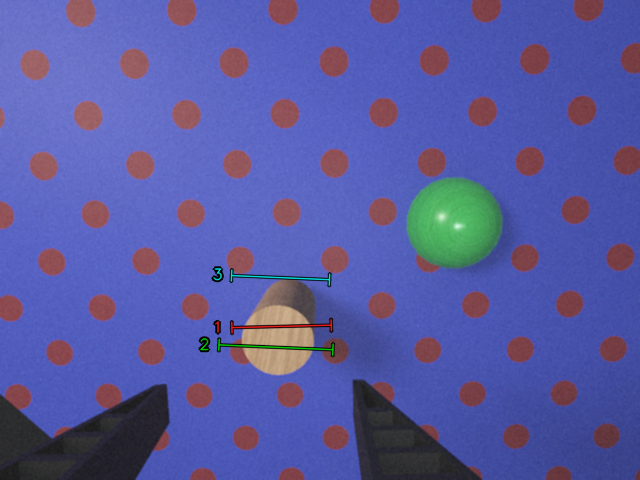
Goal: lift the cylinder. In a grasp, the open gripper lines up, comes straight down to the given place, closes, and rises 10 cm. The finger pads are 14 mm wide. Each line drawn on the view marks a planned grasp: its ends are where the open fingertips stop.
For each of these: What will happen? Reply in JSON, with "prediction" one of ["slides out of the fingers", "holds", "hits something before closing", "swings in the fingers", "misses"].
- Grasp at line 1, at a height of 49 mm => {"prediction": "holds"}
